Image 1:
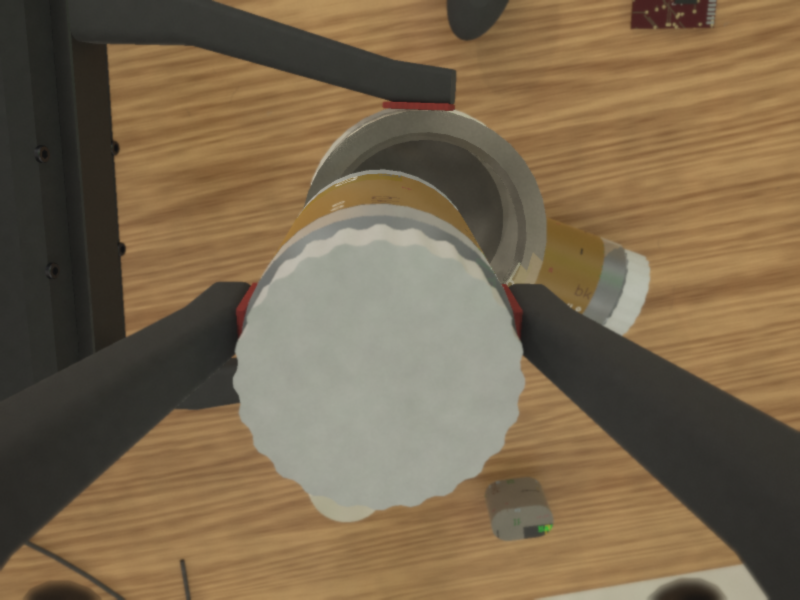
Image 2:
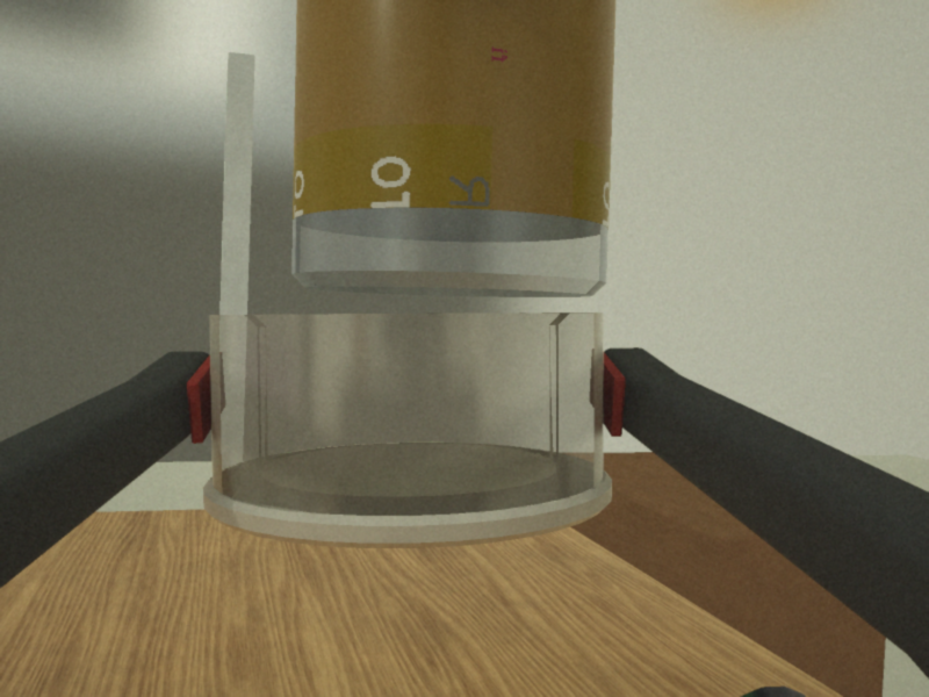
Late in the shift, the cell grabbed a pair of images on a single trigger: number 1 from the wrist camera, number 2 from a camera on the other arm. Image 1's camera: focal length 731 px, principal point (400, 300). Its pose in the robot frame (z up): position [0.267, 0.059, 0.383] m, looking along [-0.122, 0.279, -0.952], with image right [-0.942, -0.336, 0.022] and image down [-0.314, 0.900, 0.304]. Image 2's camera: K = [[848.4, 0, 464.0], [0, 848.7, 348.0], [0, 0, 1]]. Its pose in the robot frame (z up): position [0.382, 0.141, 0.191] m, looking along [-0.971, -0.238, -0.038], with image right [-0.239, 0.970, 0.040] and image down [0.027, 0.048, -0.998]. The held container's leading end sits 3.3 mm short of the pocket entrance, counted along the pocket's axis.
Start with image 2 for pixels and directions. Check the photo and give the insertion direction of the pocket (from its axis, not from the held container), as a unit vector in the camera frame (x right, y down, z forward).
[0.01, 1.00, 0.04]

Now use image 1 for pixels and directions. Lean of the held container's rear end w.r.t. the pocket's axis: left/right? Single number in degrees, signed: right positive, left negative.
0.0

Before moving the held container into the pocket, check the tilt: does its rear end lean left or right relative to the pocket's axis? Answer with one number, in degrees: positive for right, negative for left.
0.0

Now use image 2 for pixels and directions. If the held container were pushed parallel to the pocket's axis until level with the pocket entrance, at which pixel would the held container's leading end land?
(449, 313)

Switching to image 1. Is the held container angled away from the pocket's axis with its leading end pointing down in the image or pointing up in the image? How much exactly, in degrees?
up, 1.9 deg

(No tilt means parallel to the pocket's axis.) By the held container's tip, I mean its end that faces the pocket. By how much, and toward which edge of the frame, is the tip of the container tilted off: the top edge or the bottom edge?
1.9° toward the top edge

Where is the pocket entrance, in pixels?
(424, 237)

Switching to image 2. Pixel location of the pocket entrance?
(409, 313)

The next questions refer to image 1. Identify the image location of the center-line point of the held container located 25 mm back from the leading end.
(380, 288)

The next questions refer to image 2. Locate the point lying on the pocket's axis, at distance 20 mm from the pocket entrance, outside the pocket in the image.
(408, 197)

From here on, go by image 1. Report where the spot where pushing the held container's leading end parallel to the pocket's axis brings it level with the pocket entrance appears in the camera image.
(380, 259)

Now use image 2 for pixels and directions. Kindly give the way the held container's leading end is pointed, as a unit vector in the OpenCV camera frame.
[-0.03, 1.00, 0.04]

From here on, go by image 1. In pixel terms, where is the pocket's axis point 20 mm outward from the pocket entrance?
(428, 252)

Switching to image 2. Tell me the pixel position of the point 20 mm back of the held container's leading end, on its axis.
(452, 166)

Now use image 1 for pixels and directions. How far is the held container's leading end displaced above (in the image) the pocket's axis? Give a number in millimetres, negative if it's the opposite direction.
-6

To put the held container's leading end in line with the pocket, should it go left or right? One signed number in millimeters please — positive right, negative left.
12

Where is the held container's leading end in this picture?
(380, 262)

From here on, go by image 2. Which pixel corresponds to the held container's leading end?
(449, 292)
